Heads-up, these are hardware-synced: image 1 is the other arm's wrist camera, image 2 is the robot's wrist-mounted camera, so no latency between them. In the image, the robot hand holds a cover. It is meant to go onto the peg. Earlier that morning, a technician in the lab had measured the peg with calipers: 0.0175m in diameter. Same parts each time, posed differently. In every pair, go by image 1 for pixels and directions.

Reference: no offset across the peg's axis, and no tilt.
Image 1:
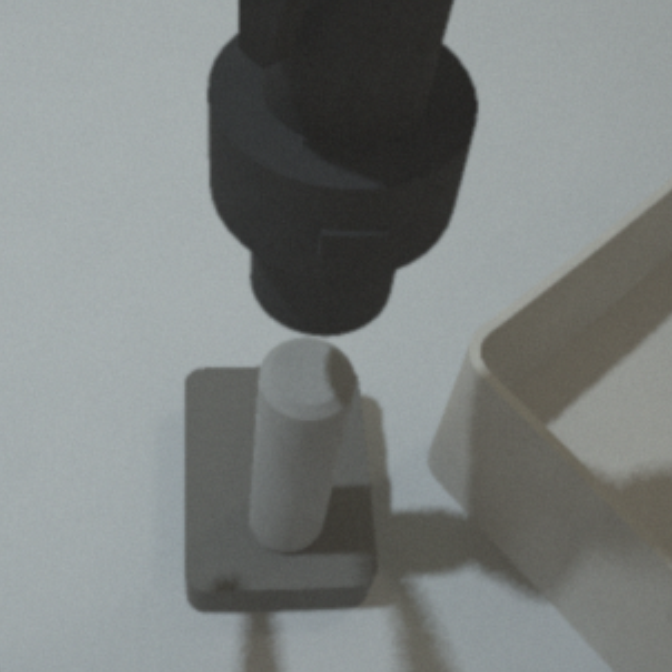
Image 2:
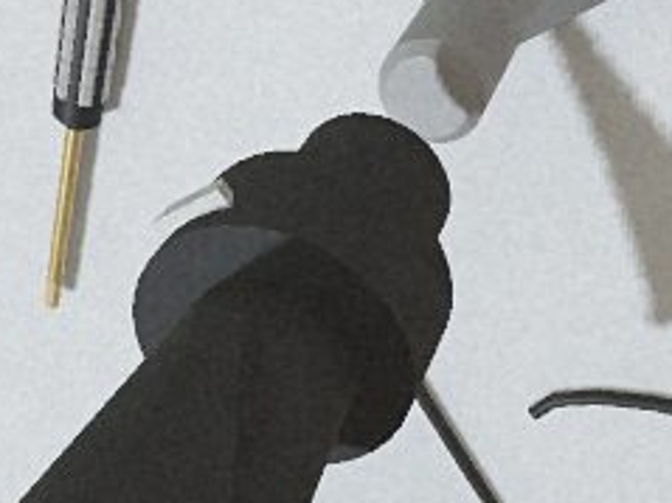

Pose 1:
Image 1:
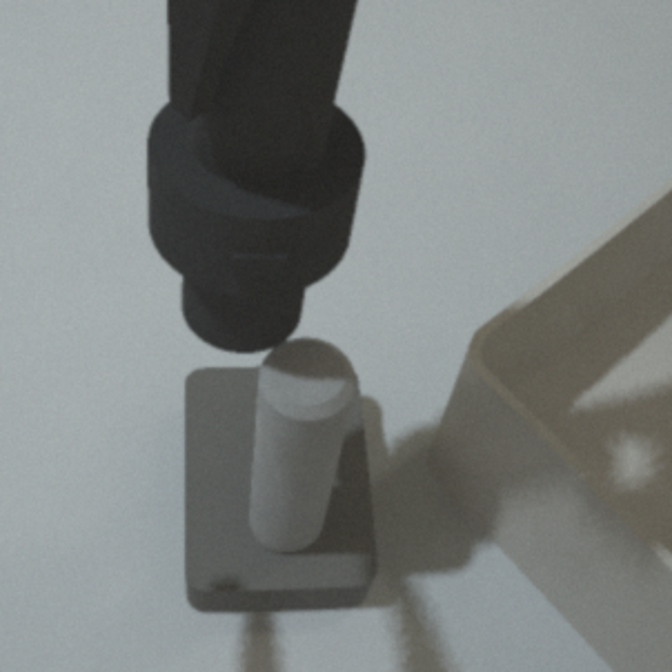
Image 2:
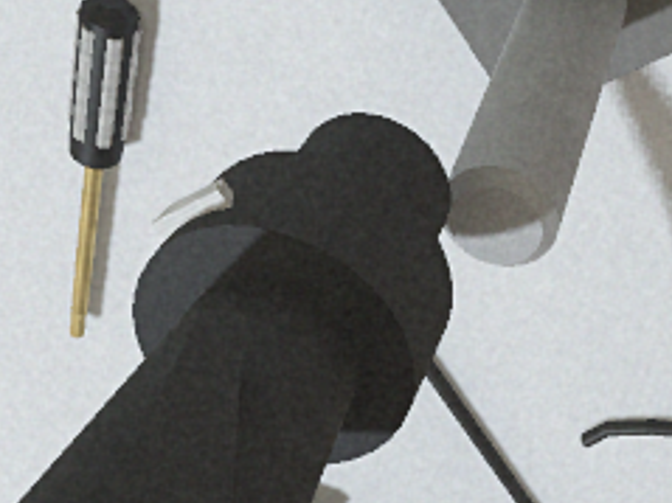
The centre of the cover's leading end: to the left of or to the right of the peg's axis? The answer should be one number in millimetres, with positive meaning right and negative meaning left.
-13
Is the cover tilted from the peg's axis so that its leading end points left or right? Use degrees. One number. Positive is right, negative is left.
-2
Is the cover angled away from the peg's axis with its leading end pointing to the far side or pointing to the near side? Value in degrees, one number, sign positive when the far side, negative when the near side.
-6
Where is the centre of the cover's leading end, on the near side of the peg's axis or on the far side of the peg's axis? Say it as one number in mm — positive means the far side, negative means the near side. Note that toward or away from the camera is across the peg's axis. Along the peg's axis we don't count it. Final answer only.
+12
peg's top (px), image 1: (308, 372)
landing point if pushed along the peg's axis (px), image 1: (241, 311)

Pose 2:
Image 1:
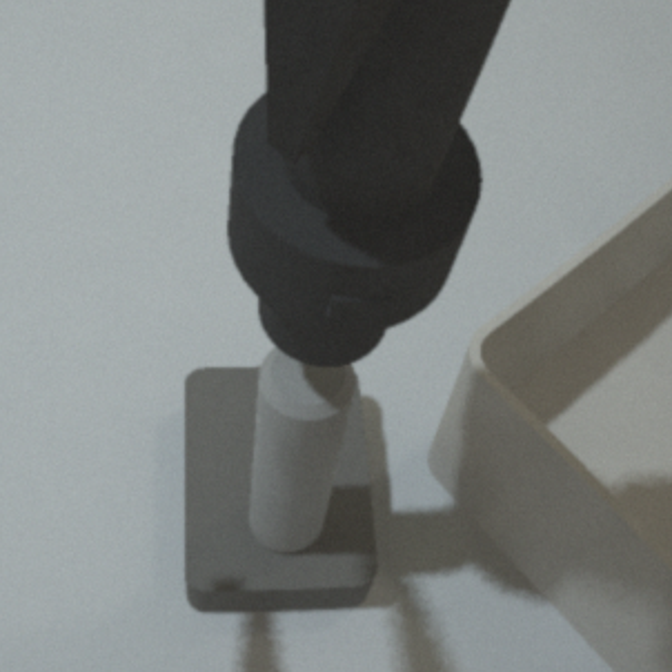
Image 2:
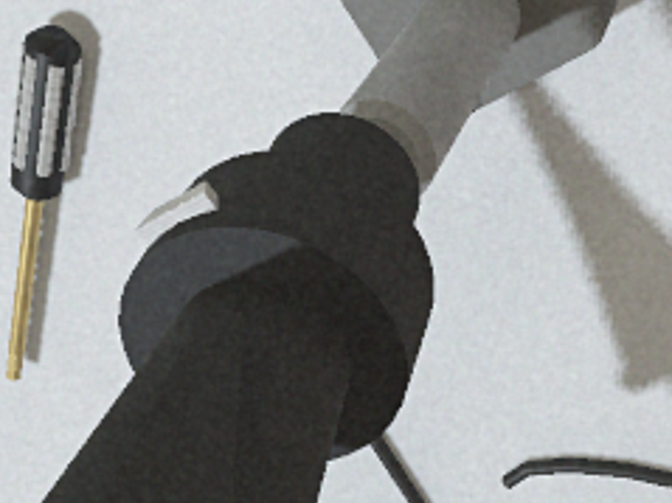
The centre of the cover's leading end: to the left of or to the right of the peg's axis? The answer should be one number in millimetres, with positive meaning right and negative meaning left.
+1
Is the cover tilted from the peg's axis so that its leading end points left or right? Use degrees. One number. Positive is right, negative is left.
-3
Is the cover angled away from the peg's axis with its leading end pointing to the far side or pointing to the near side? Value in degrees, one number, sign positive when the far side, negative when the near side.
+4
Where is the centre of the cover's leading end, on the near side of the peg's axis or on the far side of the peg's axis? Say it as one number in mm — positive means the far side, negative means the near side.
+3
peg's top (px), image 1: (308, 372)
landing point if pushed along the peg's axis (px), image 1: (316, 358)

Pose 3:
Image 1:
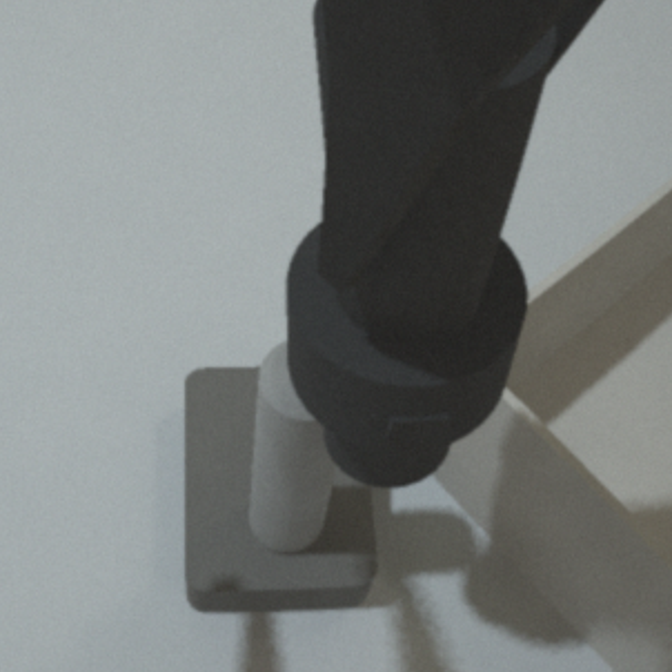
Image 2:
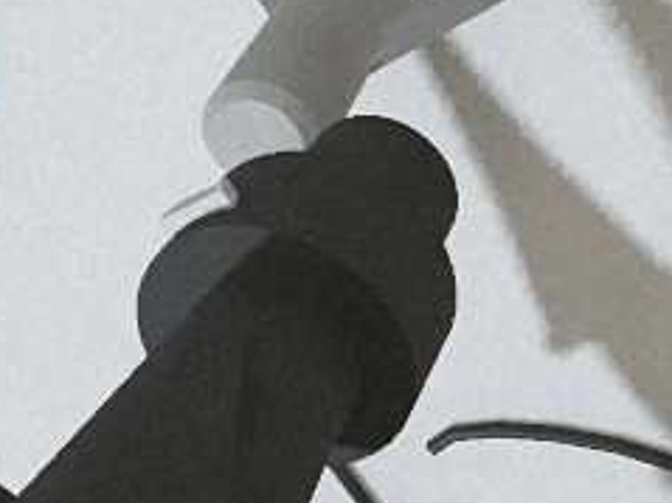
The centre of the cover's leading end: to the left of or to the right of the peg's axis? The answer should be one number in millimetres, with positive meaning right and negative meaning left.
+16
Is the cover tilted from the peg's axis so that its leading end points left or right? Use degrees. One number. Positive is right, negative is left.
+4
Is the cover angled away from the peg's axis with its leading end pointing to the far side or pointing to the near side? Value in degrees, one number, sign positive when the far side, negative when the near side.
-2
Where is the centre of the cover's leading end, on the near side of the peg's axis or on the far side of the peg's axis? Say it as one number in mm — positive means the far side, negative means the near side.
-9
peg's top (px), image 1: (308, 372)
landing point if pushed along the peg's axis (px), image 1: (386, 435)

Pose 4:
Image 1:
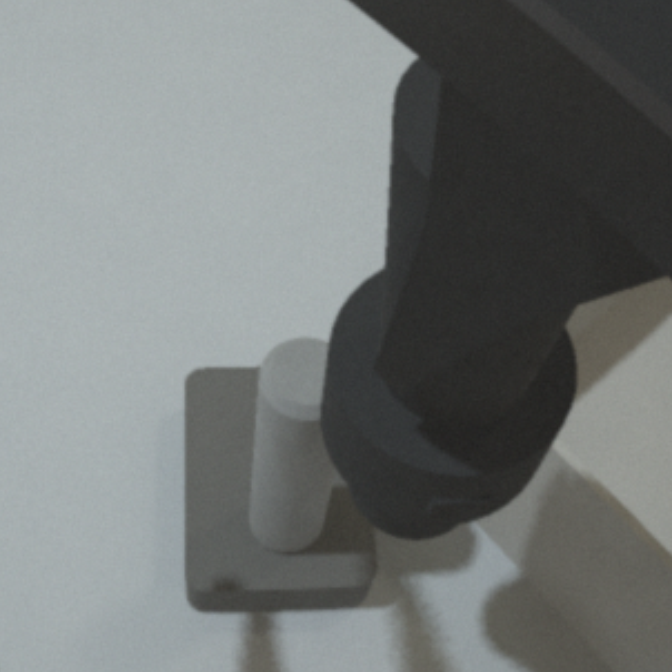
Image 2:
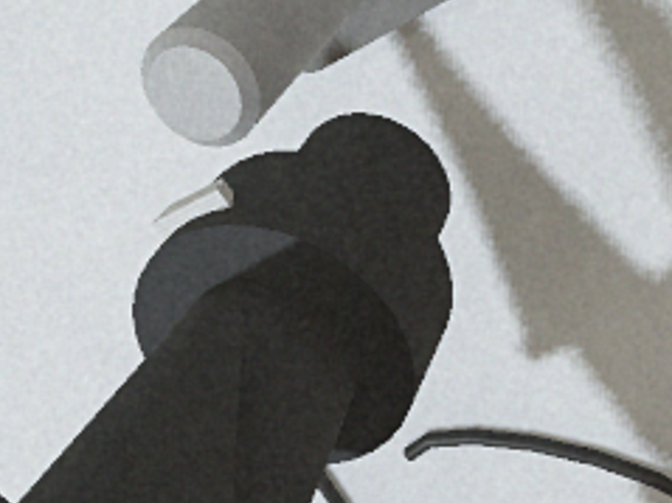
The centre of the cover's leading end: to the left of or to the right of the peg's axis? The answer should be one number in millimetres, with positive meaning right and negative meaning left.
+22
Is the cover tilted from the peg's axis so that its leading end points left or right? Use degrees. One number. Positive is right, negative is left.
+1
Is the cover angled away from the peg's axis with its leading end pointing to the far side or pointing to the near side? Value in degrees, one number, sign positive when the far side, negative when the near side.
+2
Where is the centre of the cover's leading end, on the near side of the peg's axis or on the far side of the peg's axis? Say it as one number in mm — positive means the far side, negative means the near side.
-16
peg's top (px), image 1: (308, 372)
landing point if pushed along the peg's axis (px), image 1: (412, 481)
